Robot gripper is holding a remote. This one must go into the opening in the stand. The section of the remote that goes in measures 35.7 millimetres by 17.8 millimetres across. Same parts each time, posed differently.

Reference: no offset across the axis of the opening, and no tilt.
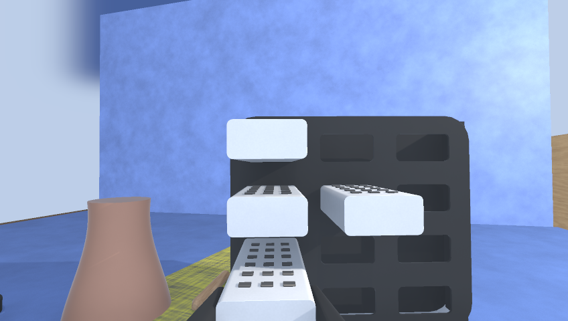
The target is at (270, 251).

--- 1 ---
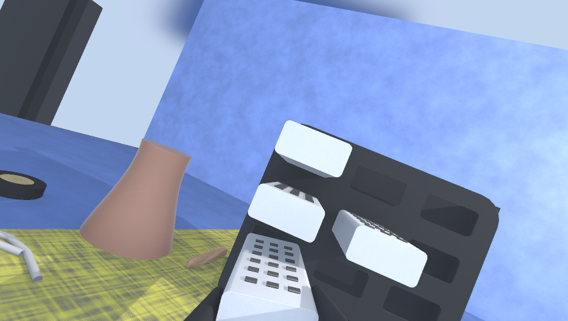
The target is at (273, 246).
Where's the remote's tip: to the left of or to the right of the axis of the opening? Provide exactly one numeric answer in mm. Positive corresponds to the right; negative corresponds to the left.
0
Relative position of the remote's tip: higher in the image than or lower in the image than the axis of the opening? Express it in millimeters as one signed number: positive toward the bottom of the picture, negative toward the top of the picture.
0
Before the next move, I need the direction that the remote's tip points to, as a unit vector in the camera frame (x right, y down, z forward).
[-0.03, 0.02, 1.00]

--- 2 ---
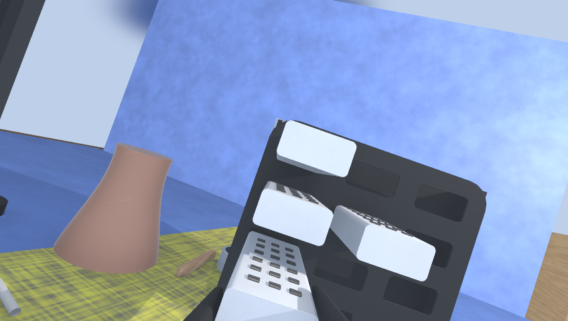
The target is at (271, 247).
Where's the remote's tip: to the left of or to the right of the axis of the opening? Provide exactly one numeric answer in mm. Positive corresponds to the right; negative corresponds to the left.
0
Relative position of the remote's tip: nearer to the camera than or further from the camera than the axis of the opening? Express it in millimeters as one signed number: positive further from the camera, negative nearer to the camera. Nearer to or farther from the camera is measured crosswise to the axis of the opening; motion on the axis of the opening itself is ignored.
0
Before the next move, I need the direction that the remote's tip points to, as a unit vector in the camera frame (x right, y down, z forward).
[-0.03, 0.02, 1.00]

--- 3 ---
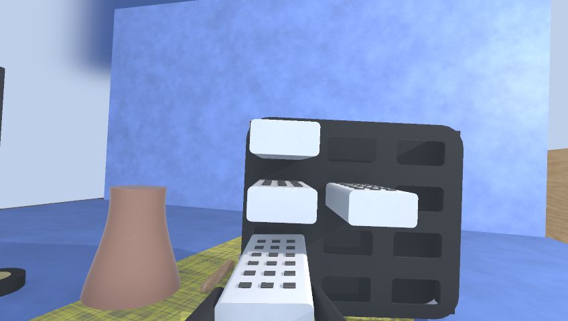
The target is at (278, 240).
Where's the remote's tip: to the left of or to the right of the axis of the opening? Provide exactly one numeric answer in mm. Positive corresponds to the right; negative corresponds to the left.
0
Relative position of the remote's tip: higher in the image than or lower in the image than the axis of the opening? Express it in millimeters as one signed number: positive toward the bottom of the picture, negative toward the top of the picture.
0
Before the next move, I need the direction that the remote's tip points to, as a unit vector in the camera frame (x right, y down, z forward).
[0.03, -0.02, 1.00]

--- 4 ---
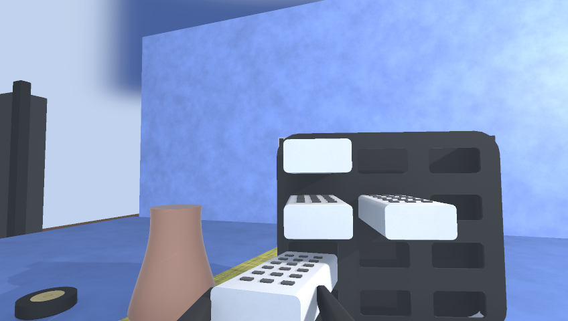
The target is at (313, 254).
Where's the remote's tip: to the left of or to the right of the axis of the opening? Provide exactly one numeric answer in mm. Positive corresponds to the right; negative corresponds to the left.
-3
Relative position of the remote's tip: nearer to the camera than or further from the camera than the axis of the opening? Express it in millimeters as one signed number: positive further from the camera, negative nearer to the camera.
+1
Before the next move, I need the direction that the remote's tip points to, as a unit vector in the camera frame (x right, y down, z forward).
[0.31, 0.15, 0.94]

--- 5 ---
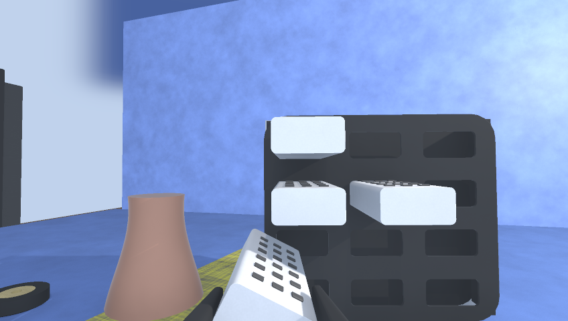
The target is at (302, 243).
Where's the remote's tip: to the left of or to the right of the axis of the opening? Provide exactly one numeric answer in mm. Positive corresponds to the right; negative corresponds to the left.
-22
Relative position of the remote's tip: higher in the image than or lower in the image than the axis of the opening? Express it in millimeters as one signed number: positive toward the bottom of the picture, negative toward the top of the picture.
+3
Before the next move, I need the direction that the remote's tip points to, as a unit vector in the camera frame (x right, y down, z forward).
[-0.03, 0.02, 1.00]

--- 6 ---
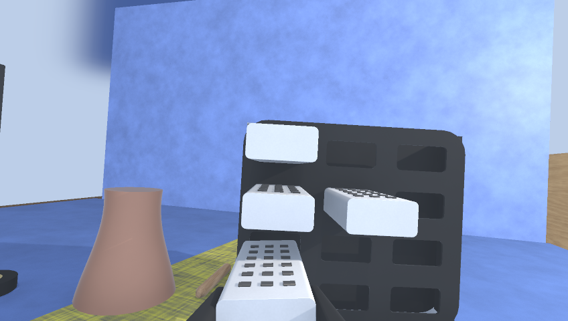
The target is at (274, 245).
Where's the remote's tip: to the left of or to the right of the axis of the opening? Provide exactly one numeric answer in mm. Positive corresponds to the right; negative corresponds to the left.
-3
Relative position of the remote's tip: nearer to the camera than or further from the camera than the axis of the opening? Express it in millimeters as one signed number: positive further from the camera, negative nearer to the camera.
+1
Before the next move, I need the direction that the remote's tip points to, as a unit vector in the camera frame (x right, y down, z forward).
[-0.03, 0.04, 1.00]
